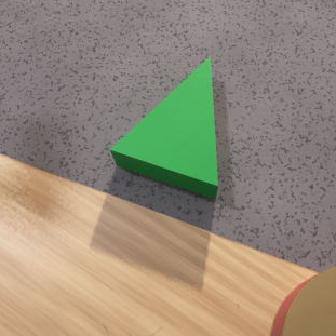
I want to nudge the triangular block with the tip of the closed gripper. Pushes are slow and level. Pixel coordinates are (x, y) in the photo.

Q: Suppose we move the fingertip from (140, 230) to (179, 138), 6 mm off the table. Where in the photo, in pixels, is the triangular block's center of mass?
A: (180, 135)

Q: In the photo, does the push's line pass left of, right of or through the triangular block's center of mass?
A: Through it

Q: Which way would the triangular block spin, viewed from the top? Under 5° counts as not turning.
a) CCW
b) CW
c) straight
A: c
